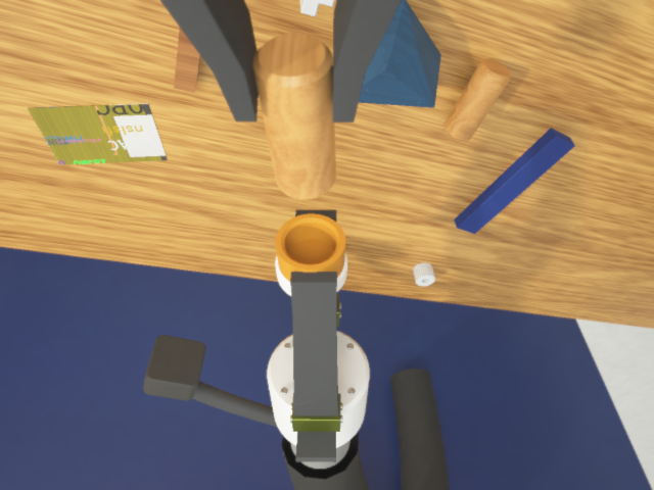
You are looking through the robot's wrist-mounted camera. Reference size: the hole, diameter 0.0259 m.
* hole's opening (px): (310, 240)
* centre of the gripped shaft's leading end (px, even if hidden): (306, 178)
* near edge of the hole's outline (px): (311, 262)
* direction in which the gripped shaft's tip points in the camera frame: [0.03, 0.52, 0.85]
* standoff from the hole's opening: 49 mm
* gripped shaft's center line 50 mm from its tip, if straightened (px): (300, 65)
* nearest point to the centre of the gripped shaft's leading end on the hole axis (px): (306, 166)
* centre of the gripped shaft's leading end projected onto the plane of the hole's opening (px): (310, 251)
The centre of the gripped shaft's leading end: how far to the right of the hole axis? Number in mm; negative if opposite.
-1
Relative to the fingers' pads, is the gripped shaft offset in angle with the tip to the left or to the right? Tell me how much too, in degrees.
right, 2 degrees
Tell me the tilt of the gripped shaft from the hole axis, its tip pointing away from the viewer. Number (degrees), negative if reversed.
5
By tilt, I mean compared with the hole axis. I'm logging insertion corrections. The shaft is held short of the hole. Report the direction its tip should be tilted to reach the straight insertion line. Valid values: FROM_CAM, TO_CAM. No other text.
TO_CAM
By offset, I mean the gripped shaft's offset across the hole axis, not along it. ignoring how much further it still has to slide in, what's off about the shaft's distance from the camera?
it's too close
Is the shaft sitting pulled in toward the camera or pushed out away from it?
Pulled in toward the camera, 7 mm.
